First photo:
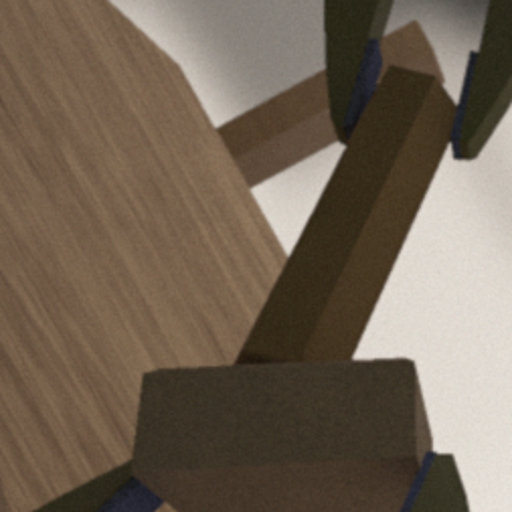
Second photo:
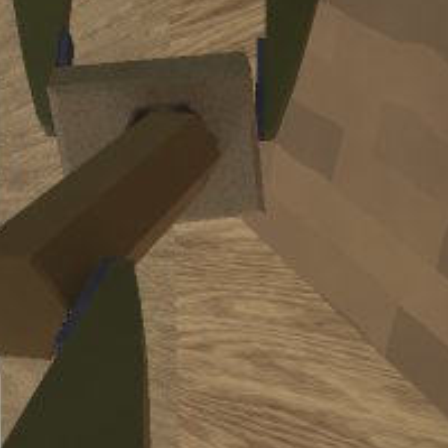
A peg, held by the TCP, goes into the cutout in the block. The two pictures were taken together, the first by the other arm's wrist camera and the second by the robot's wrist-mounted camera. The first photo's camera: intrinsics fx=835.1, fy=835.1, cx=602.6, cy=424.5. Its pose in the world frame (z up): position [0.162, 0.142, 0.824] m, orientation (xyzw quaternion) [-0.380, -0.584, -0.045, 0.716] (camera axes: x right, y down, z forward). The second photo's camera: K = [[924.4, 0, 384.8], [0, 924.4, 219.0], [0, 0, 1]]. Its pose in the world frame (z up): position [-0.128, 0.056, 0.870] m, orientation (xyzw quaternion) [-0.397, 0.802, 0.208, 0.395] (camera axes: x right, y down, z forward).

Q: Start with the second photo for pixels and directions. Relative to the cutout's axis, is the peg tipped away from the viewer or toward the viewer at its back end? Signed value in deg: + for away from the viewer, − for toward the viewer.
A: 1
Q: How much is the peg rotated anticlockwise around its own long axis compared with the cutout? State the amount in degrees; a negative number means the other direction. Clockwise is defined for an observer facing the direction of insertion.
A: -2
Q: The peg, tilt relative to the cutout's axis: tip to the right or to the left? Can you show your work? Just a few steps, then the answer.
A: Tip at (178, 151)
50 mm back along its center line: (83, 238)
If it were straight, that would be at (183, 235)
The difference has a component of 100.1 px to the left
At about 5.55 px/mm, that's 100.1 / 5.55 = 18.0 mm
Its back end leans asin(18.0 / 50) = 21° that way, so its tip points to the right
So: Right
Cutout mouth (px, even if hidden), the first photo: (294, 398)
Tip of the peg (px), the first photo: (283, 381)
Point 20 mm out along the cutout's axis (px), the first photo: (298, 310)
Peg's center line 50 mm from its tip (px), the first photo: (376, 189)
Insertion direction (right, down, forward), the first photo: [0.10, 0.92, -0.39]
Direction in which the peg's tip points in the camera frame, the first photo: [-0.26, 0.88, -0.40]
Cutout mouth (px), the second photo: (167, 146)
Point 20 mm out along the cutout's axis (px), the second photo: (168, 174)
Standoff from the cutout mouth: 3.8 mm
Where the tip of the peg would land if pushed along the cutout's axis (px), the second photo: (177, 146)
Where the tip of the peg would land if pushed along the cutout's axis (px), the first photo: (282, 399)
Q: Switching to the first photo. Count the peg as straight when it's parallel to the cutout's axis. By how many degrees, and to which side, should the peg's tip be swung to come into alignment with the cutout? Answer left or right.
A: 20 degrees, right
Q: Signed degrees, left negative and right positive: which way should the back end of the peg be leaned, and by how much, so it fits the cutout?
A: -20°
